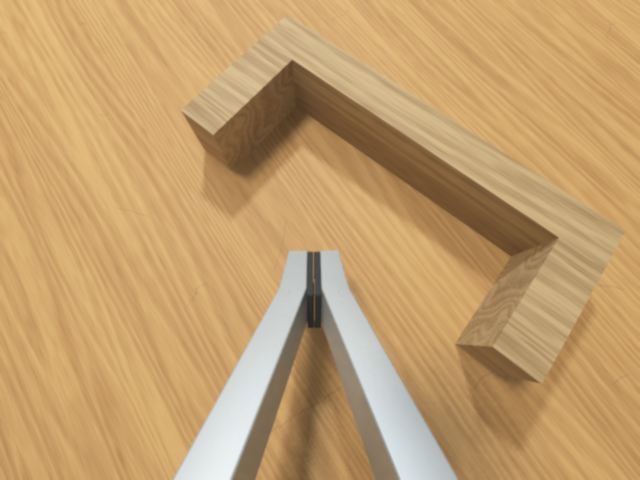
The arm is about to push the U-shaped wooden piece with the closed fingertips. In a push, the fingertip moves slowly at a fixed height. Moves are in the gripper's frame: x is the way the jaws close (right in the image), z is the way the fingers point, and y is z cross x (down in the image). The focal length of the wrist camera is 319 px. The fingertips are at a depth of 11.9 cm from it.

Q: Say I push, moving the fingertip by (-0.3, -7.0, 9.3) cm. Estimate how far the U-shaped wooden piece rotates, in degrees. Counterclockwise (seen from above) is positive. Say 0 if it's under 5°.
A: -17

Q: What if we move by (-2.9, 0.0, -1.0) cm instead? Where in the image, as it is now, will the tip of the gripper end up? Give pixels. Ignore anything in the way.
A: (230, 288)

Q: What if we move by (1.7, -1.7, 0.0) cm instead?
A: (363, 231)

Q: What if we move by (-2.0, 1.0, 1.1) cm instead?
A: (266, 269)
